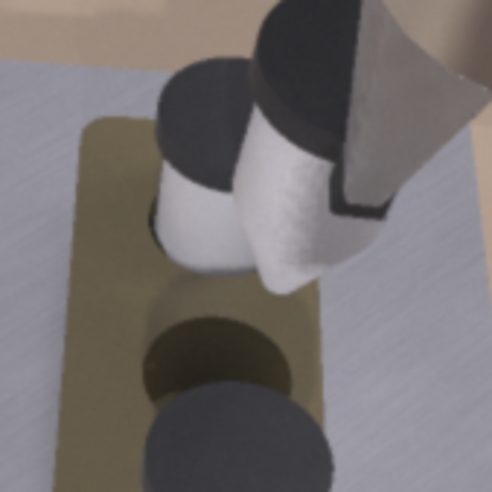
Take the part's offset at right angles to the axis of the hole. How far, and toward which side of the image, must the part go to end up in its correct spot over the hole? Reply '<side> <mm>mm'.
left 7.0mm
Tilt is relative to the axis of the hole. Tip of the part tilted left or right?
Left
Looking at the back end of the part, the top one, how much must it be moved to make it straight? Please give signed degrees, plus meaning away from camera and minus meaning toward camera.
+3°
